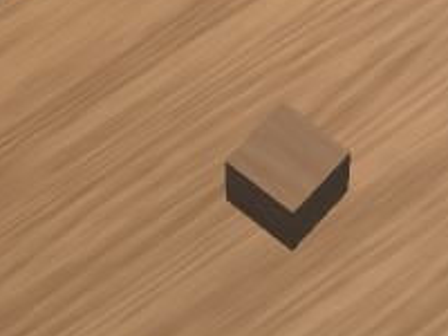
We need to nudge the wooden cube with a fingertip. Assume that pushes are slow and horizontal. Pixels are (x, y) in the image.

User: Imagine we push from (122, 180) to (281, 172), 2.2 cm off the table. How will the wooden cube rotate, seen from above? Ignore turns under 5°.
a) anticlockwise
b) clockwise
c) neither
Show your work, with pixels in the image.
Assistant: In the image, it goes mostly right.
The center of mass is at (287, 176).
The push's line passes through the center of mass.
Pushing right, through the center of mass, slides it with almost no turn.
Answer: c
